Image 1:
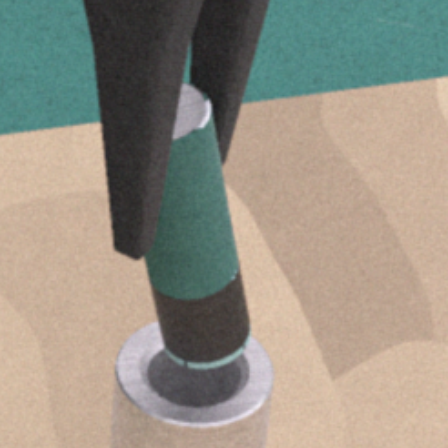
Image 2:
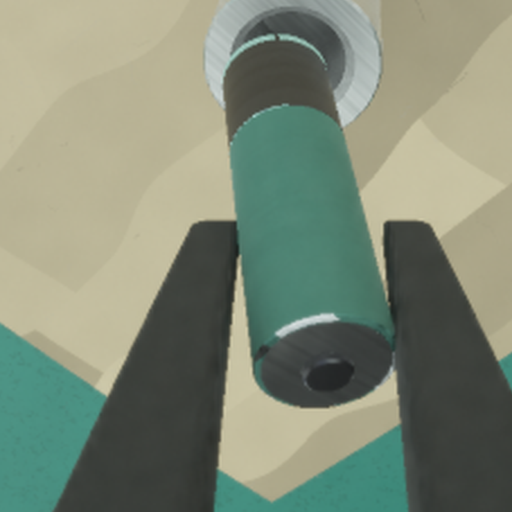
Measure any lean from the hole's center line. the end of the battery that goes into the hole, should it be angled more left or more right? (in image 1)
left
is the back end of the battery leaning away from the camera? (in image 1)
no
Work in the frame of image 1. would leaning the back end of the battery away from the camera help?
yes
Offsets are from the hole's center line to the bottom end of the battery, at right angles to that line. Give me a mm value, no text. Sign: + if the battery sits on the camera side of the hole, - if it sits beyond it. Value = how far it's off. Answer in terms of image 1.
-1
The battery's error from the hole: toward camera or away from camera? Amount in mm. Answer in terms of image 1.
Away from camera, 1 mm.
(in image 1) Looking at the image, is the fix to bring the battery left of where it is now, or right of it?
The fix is to bring it left.
